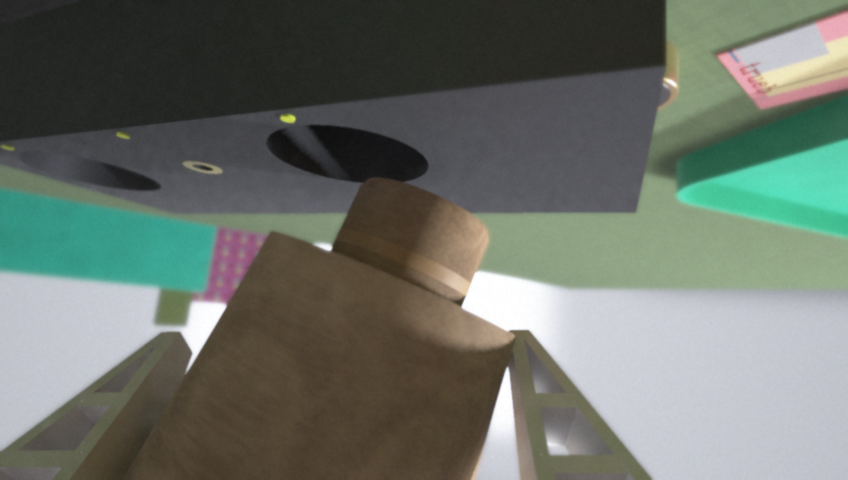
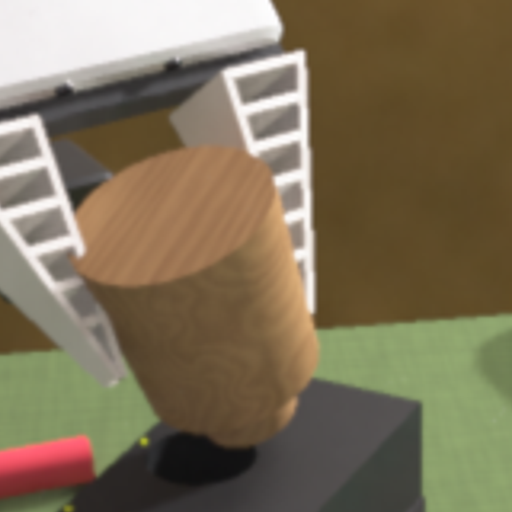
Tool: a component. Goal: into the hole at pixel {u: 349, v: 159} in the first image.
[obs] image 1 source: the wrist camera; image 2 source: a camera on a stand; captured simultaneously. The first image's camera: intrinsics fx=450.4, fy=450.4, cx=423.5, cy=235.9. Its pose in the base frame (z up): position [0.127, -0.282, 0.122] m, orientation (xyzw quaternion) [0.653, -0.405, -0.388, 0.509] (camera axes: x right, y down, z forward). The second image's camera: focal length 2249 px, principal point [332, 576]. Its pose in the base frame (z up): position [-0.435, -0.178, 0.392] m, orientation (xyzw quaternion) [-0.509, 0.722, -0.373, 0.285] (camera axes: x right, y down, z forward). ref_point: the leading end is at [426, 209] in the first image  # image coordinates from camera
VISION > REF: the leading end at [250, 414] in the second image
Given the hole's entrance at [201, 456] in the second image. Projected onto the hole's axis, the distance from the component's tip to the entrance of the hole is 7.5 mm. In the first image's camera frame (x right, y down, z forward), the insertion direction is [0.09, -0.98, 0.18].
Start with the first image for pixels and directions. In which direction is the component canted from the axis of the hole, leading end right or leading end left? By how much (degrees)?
Right, 17 degrees

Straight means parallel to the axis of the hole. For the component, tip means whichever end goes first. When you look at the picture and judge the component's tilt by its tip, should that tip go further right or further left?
The tip should go further left.

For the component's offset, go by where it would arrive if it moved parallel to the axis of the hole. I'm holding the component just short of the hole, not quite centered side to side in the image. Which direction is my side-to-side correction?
Leftward.

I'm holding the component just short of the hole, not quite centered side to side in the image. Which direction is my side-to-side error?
Rightward.

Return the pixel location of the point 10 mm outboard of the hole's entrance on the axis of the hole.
[342, 212]

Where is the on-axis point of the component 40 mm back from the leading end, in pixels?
[333, 423]

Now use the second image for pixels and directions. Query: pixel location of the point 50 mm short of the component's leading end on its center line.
[190, 264]

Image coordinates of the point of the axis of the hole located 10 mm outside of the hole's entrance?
[198, 422]

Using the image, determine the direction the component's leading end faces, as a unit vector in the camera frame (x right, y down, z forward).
[0.27, 0.68, 0.68]

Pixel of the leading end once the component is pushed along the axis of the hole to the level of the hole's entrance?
[251, 439]

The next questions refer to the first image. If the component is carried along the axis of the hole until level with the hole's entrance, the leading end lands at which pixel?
[430, 170]
